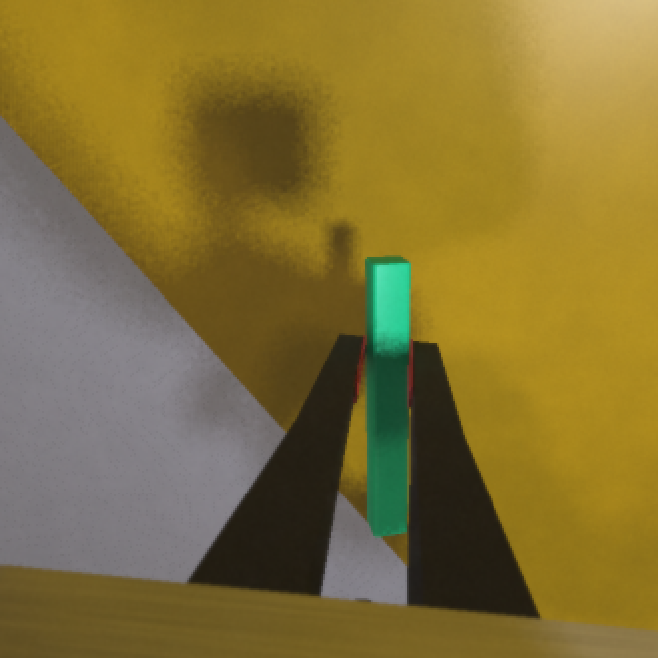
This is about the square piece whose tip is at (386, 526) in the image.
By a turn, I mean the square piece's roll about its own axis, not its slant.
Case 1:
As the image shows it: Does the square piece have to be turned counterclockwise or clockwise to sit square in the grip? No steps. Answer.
Clockwise

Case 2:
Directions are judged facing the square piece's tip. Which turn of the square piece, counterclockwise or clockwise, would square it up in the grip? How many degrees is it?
Counterclockwise, 16.8°

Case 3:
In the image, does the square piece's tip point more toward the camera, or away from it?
Away
